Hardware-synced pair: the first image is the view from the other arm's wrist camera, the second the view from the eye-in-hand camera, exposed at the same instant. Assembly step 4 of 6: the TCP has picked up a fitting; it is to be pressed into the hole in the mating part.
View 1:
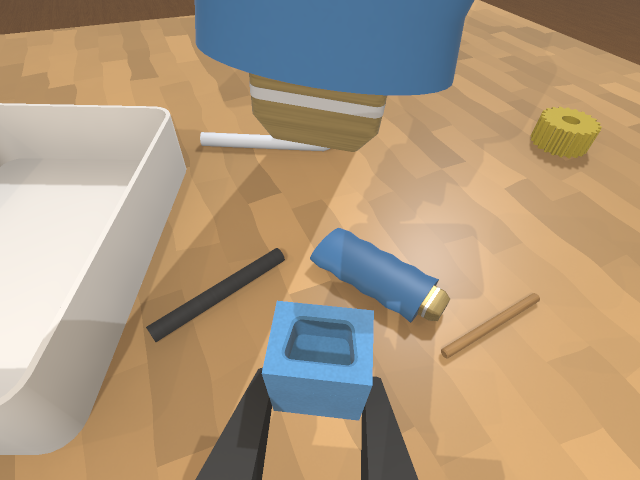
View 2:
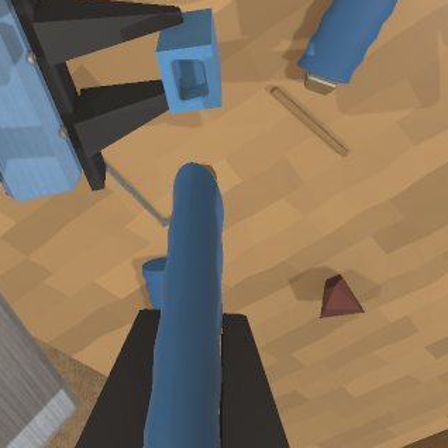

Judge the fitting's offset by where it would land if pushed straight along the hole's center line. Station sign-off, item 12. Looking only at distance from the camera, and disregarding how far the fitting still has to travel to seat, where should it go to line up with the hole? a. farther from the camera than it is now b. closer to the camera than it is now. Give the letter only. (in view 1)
b
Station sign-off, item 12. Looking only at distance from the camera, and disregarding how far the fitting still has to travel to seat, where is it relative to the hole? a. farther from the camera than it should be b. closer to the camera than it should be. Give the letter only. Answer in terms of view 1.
a
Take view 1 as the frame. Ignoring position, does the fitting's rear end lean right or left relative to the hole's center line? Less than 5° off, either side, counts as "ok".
ok
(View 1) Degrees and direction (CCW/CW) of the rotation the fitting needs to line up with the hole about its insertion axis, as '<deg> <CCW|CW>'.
3 CCW
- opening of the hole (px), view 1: (321, 340)
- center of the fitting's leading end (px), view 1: (318, 129)
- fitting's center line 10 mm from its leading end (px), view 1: (323, 57)
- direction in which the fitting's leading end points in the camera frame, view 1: [-0.08, 0.59, 0.80]
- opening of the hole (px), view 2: (189, 80)
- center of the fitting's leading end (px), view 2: (200, 179)
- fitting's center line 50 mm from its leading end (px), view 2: (188, 364)
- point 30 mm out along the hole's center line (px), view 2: (185, 128)
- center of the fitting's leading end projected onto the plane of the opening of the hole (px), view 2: (204, 74)
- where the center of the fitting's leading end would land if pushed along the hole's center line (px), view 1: (316, 319)
